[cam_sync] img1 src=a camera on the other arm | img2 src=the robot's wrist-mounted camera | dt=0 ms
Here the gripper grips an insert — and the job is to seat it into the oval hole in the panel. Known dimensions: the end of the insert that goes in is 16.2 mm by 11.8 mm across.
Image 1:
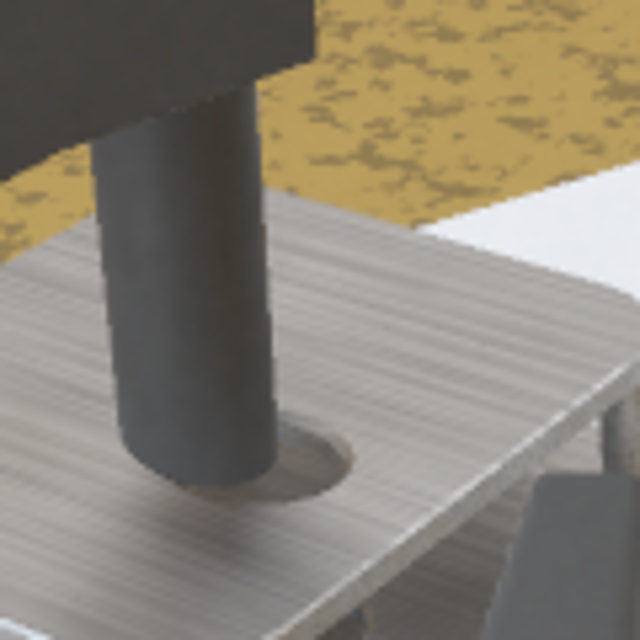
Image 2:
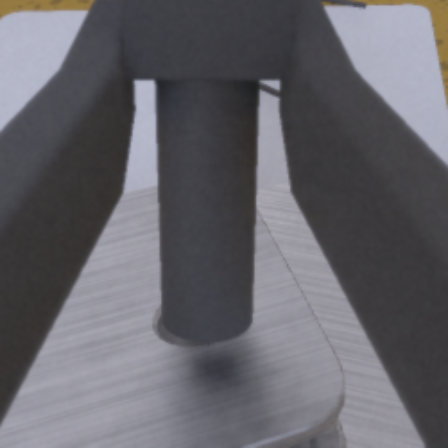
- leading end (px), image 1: (198, 436)
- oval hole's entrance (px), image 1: (252, 454)
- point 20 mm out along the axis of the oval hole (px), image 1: (221, 248)
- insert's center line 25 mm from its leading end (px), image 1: (176, 172)
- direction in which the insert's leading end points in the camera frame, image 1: [-0.05, 0.80, 0.60]
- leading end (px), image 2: (207, 317)
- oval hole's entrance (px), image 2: (202, 314)
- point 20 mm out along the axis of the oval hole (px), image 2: (191, 230)
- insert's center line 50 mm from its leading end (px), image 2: (207, 70)
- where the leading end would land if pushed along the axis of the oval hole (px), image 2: (209, 336)
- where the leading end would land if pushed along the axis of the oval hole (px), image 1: (206, 484)
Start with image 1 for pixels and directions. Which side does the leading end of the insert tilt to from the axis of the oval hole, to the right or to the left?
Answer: left
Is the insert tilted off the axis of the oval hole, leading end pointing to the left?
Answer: yes
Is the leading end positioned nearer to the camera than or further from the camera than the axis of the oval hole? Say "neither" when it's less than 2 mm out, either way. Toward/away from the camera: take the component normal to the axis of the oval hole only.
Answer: nearer
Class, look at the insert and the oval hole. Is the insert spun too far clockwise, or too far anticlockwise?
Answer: clockwise
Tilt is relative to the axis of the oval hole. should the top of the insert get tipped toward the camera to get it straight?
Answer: no
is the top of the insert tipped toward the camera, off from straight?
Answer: yes
